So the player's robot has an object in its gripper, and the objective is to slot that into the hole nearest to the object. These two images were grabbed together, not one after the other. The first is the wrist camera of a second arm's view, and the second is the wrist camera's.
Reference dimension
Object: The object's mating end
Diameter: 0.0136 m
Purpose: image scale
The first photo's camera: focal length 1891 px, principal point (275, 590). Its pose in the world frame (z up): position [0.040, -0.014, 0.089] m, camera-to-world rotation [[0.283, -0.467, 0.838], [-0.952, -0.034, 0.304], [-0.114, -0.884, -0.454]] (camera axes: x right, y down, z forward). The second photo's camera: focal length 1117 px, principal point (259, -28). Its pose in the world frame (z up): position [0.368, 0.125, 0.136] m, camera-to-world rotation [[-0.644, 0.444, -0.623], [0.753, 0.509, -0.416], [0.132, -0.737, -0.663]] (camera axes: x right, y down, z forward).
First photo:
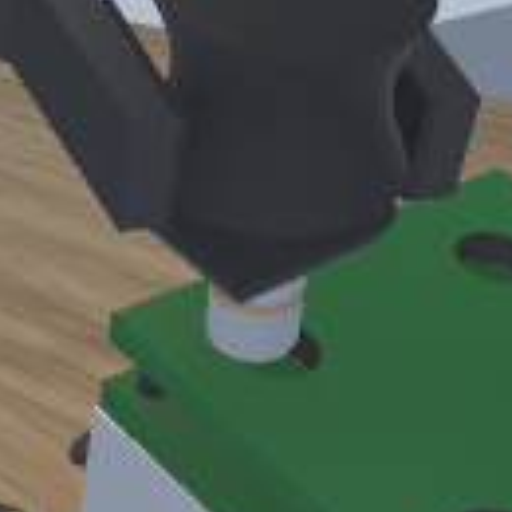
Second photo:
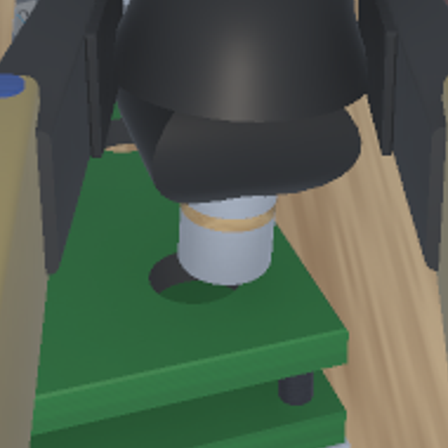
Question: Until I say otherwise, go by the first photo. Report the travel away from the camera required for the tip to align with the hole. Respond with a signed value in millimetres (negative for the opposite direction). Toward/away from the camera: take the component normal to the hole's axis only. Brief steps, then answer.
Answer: The first photo: tip at (251, 333), hole at (275, 348)
The second photo: tip at (224, 259), hole at (196, 275)
Let g be the gap along the axis, d the offset away from the first photo's camera, and s the offset to the right in the first photo
s ≈ -3.9 mm
In the first photo it looks 1.4 mm out along the axis: 0.79 g + 0.61 d + 0.01 s = 1.4
In the second photo it looks 2.1 mm out along the axis: 0.83 g - 0.47 d + 0.3 s = 2.1
Solving: g = 3.0 mm, d = -1.6 mm
Answer: 1.6

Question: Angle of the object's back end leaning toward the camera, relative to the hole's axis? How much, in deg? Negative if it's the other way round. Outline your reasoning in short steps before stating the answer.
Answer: If it were straight, the object would be seen about 53° from end-on
It's seen about 51° from end-on
Its back end leans 53 - 51 = 2° toward the camera, so its tip points away from the camera
Answer: 2

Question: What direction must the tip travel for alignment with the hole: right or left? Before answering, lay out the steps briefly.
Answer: Tip at (251, 333), hole at (275, 348)
Gap along the axis ≈ 3.1 mm
Pushed straight in, it lands at (248, 349)
Its miss has a component of 26.4 px left
Scale that way ≈ 6.76 px/mm
Offset = 26.4 / 6.76 = 3.9 mm
Answer: Right

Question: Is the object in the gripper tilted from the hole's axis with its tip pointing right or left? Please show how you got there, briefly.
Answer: Tip at (251, 333)
50 mm back along its center line: (286, 28)
If it were straight, that would be at (313, 25)
The difference has a component of 25.3 px left
At about 7.85 px/mm, that's 25.3 / 7.85 = 3.2 mm
Its back end leans asin(3.2 / 50) = 4° that way, so its tip points right
Answer: Right

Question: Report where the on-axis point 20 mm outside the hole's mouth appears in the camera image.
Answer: (299, 237)

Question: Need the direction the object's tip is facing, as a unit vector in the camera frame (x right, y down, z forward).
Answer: [-0.10, 0.67, 0.73]

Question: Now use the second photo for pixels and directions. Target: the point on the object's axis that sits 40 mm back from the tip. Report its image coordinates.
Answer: (243, 1)

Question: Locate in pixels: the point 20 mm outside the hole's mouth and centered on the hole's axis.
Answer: (193, 153)

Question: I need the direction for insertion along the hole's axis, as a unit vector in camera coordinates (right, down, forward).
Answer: [0.00, 0.95, 0.32]

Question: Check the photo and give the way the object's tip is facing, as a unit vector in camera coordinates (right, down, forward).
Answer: [-0.07, 0.95, 0.32]

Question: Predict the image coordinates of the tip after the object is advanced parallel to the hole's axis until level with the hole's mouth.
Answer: (224, 277)
